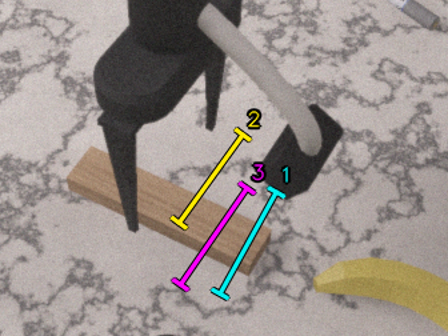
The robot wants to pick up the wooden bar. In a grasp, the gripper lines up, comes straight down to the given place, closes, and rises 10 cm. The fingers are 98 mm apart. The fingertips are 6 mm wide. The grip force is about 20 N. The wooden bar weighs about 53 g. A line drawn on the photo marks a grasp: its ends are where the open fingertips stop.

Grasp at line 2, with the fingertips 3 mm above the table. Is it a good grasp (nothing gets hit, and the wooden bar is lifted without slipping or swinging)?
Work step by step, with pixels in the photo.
Open fingertips: [179, 222] and [242, 134]
Way in: a finger hits the wooden bar at [181, 215].
Answer: No.
